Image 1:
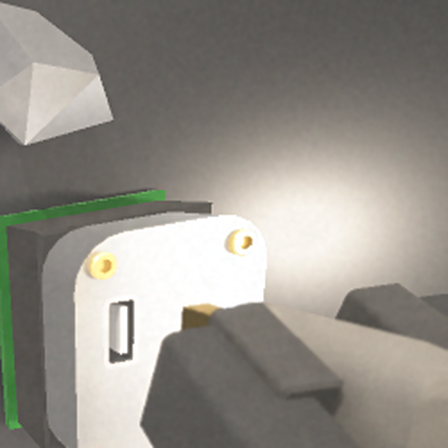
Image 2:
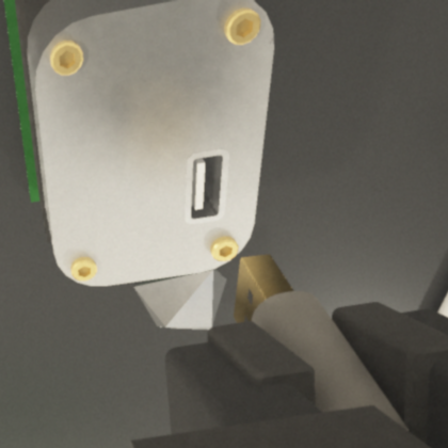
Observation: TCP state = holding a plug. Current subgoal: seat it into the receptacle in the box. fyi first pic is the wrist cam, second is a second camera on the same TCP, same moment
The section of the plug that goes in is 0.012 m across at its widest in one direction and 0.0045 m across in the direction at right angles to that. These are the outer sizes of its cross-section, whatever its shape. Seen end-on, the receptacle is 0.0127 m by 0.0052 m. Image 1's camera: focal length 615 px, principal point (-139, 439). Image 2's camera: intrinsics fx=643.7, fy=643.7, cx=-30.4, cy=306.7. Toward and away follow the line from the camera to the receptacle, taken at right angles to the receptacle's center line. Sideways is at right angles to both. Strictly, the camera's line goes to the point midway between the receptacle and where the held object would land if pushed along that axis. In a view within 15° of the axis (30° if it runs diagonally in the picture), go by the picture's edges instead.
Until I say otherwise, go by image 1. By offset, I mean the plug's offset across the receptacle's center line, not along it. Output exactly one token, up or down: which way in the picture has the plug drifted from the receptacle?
up
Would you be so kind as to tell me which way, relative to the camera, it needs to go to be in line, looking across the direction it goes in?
Away from the camera
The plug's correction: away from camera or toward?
Away from the camera.
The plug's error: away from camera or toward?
Toward the camera.
